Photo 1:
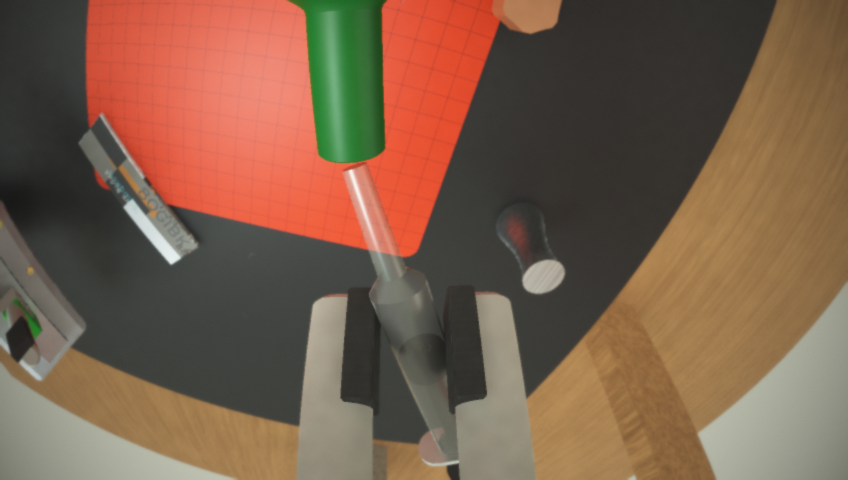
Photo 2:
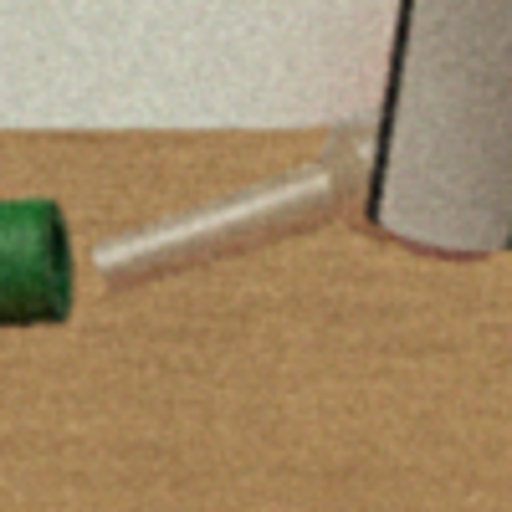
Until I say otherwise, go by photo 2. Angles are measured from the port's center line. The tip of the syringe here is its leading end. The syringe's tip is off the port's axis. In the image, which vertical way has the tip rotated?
Down
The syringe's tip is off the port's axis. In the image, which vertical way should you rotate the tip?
Up
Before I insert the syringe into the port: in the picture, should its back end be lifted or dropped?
Dropped
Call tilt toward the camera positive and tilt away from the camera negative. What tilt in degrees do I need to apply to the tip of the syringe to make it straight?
-13°
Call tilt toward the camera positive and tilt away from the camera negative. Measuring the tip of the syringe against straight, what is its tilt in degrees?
+13°
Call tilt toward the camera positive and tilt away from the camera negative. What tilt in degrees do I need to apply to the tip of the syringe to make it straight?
-13°
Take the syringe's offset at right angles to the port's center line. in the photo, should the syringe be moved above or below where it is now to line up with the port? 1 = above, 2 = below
1
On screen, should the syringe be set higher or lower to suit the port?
higher
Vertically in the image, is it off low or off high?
Low
